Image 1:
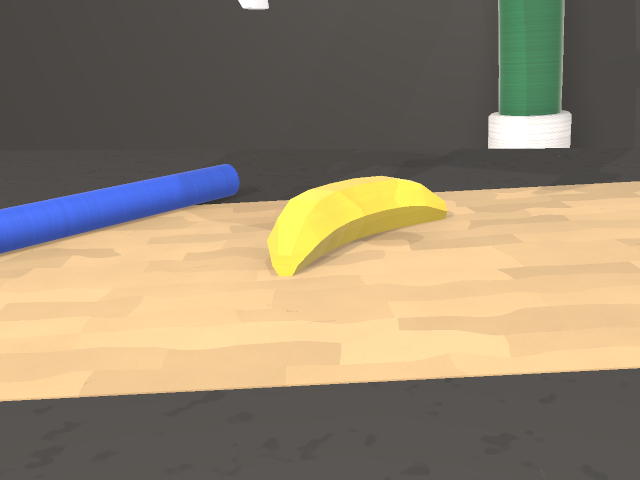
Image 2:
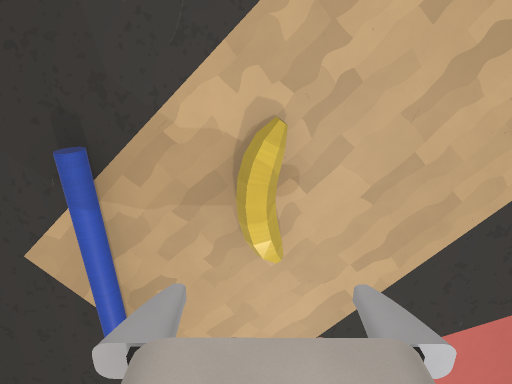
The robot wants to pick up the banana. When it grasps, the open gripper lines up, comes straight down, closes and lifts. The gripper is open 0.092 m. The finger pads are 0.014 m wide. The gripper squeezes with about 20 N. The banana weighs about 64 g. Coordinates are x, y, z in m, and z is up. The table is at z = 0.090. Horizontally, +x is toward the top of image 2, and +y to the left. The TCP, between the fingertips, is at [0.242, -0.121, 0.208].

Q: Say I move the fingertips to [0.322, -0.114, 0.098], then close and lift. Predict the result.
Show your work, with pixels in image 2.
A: Open fingertips: [195, 115] and [315, 116]
Their height above the table: 0.008 m
Way in: clear.
The fingers overlap it by 0.006 m from their tips.
They meet a corner or a slope.
That's too steep for friction to hold.
Answer: It slips out as the fingers close.

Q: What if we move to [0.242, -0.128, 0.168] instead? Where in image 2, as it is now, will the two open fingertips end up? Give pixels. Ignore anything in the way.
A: [208, 253] and [347, 254]

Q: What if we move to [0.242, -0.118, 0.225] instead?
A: [172, 315] and [355, 316]

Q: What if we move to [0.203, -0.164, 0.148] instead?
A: [260, 283] and [381, 284]

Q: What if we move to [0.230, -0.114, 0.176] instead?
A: [185, 276] and [326, 277]

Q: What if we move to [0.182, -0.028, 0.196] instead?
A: [51, 358] and [194, 358]

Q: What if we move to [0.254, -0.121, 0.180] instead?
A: [193, 248] and [342, 248]

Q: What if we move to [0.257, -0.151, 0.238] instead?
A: [237, 309] and [440, 310]
